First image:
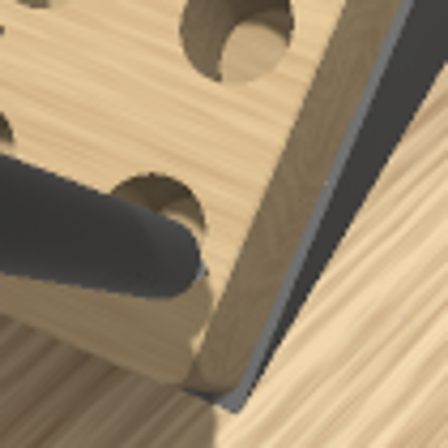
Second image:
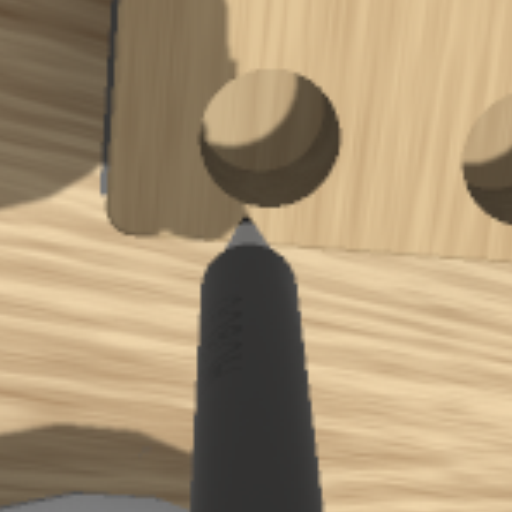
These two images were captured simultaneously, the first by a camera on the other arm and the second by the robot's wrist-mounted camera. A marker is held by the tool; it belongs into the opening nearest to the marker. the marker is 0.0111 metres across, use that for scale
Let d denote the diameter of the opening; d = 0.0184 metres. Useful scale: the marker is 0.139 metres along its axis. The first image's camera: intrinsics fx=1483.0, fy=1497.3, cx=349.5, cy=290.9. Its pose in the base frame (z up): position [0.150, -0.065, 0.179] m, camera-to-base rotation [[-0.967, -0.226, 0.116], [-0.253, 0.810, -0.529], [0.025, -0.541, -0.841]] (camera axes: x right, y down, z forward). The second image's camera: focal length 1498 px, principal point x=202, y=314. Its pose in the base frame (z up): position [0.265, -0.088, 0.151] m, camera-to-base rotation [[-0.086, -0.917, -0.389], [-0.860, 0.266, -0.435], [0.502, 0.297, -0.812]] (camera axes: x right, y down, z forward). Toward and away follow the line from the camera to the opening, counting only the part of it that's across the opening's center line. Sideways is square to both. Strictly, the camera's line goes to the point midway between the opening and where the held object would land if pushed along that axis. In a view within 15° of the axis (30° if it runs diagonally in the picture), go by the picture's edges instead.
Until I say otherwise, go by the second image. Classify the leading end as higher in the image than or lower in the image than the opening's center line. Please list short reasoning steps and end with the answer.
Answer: Leading end at x=246, y=219, opening at x=270, y=139
Gap along the axis ≈ 0.2 mm
Pushed straight in, it lands at x=246, y=219
Its miss has a component of 80.2 px down in the image
Scale that way ≈ 7.49 px/mm
Offset = 80.2 / 7.49 = 10.7 mm
Final answer: Lower
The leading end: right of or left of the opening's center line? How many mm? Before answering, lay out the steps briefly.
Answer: Leading end at x=246, y=219, opening at x=270, y=139
Gap along the axis ≈ 0.2 mm
Pushed straight in, it lands at x=246, y=219
Its miss has a component of 22.6 px left
Scale that way ≈ 7.63 px/mm
Offset = 22.6 / 7.63 = 3.0 mm
Final answer: Left, 3.0 mm
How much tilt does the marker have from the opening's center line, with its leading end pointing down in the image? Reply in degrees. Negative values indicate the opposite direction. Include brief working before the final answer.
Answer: Leading end at x=246, y=219
50 mm back along its center line: x=251, y=372
If it were straight, that would be at x=269, y=340
The difference has a component of 33.0 px down in the image
At about 9.41 px/mm, that's 33.0 / 9.41 = 3.5 mm
Its tail end leans asin(3.5 / 50) = 4° that way, so its leading end points up in the image
Final answer: -4
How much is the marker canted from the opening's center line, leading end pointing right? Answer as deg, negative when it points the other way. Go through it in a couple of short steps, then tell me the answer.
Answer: Leading end at x=246, y=219
50 mm back along its center line: x=251, y=372
If it were straight, that would be at x=269, y=340
The difference has a component of 16.8 px left
At about 9.95 px/mm, that's 16.8 / 9.95 = 1.7 mm
Its tail end leans asin(1.7 / 50) = 2° that way, so its leading end points right
Final answer: 2
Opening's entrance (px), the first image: x=149, y=232
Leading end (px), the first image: x=205, y=271
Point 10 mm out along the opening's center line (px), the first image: x=127, y=222
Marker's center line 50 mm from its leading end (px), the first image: x=108, y=244
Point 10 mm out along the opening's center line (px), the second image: x=274, y=154
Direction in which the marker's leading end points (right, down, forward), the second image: [0.02, -0.37, 0.93]
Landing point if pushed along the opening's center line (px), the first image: x=205, y=271
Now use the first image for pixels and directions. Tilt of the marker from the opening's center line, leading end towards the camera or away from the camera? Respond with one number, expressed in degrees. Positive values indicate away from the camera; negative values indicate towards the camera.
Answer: 4
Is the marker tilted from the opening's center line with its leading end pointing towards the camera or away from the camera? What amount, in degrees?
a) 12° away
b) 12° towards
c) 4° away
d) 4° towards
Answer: c
